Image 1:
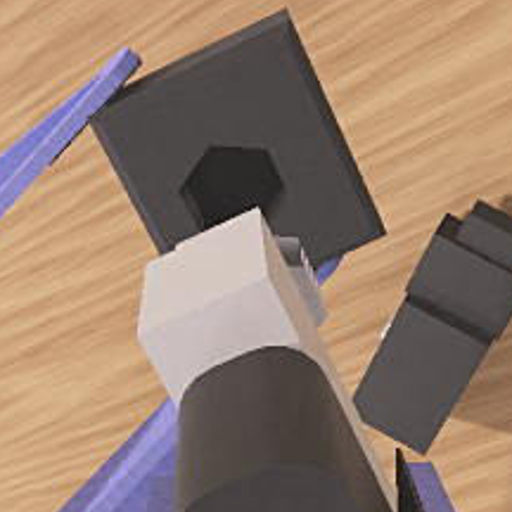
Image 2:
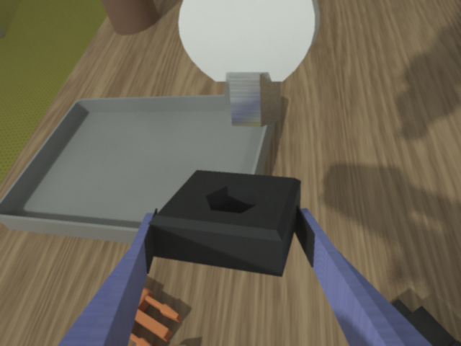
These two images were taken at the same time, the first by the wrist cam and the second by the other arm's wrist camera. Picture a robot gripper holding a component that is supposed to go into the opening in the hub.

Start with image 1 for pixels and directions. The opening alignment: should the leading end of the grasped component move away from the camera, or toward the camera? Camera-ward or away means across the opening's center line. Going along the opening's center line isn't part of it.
toward
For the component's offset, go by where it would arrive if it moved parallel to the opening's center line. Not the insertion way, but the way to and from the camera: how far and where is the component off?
6.6 mm too far from the camera
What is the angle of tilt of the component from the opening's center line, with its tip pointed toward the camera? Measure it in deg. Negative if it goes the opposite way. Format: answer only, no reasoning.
-1
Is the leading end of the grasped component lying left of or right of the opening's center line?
right
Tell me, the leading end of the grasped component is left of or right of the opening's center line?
right
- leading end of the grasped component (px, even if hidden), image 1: (265, 278)
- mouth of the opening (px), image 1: (234, 194)
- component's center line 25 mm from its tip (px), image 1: (272, 333)
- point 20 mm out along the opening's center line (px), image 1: (236, 227)
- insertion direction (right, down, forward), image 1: [-0.04, -0.40, 0.91]
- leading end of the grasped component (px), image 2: (252, 119)
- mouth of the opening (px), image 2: (233, 198)
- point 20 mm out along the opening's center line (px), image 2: (230, 147)
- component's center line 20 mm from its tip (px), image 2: (250, 57)
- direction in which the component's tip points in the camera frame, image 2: [0.06, 0.91, 0.40]
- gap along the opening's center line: 29.7 mm
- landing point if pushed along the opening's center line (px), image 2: (255, 198)
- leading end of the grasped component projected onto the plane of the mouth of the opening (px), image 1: (259, 225)
